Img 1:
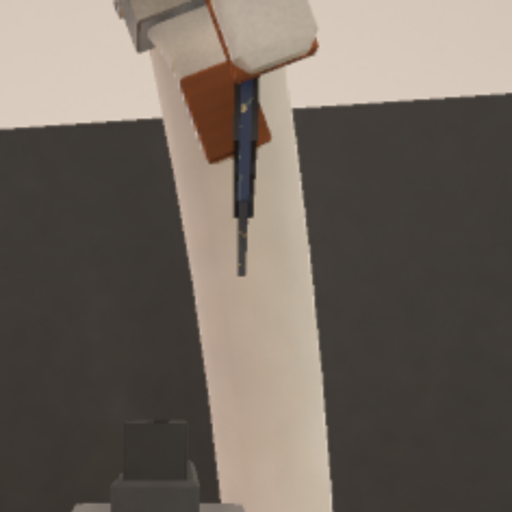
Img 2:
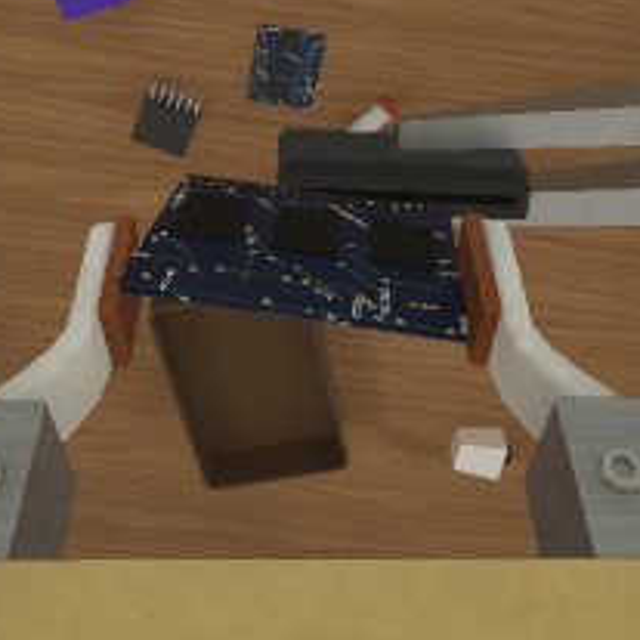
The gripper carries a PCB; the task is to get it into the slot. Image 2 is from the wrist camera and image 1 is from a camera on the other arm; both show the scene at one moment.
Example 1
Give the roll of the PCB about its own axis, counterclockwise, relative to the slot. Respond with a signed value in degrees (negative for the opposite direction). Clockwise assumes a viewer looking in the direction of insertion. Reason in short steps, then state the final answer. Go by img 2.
Across its leading end, its midline runs from (187, 177) to (446, 213)
Matched to the slot, that would run from (187, 184) to (447, 206)
So it's rolled about 3° clockwise
Final answer: -3
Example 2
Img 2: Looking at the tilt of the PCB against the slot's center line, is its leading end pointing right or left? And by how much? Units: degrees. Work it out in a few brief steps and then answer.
Leading end at (315, 195)
30 mm back along its center line: (296, 283)
If it were straight, that would be at (321, 291)
The difference has a component of 22.6 px left
At about 7.58 px/mm, that's 22.6 / 7.58 = 3.0 mm
Its tail end leans asin(3.0 / 30) = 6° that way, so its leading end points right
Final answer: right, 6 degrees
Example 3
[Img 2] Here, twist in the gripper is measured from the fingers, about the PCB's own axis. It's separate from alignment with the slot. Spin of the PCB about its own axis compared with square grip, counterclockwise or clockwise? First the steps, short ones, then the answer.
Across its leading end, its midline runs from (187, 177) to (446, 213)
Square in the fingers, that would run from (187, 190) to (448, 199)
So it's rolled about 6° clockwise
Final answer: clockwise
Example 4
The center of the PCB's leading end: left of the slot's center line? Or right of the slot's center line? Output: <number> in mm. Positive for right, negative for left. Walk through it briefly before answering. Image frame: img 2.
Leading end at (315, 195), slot at (406, 197)
Gap along the axis ≈ 28.8 mm
Pushed straight in, it lands at (312, 133)
Its miss has a component of 80.7 px left
Scale that way ≈ 4.98 px/mm
Offset = 80.7 / 4.98 = 16.2 mm
Final answer: -16.2
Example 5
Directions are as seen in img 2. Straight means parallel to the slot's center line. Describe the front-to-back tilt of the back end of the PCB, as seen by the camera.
Leaning toward the camera
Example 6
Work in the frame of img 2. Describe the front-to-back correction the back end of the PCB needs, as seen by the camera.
Leaning away from the camera
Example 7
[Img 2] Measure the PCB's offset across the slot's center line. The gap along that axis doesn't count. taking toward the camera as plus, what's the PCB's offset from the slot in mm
+17.8 mm
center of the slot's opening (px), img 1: (159, 421)
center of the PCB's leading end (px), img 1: (242, 244)
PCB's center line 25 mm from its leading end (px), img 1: (247, 92)
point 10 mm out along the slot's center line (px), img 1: (158, 352)
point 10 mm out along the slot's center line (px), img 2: (413, 220)
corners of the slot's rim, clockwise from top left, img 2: (298, 188), (515, 197), (514, 207), (297, 198)
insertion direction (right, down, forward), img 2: [0.00, -0.37, 0.93]
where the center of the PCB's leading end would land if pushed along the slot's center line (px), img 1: (240, 420)
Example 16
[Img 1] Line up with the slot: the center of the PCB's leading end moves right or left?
left
